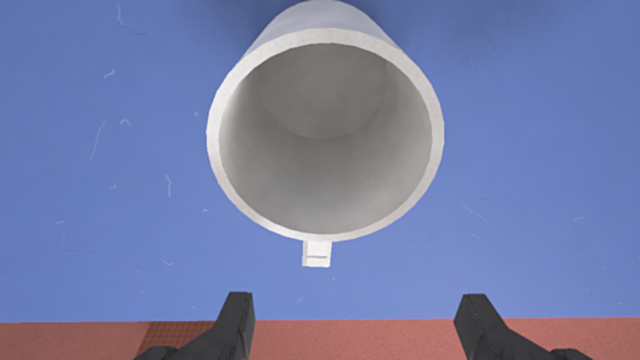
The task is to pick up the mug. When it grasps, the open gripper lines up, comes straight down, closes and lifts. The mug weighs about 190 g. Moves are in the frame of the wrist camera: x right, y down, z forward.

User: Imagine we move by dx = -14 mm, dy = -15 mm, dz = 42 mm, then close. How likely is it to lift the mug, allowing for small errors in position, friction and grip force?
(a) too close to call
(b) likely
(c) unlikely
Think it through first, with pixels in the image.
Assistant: Open fingertips: (240, 240) and (391, 242)
Their height above the table: 57 mm
Way in: clear.
The fingers overlap it by 15 mm from their tips.
Width at the pads: 11 mm
Once gripped, the pads press on it head-on.
Weight: about 190 g
Center of mass: (322, 115), 52 mm horizontally from the middle of where it's gripped
The pads can hold that.
Answer: b
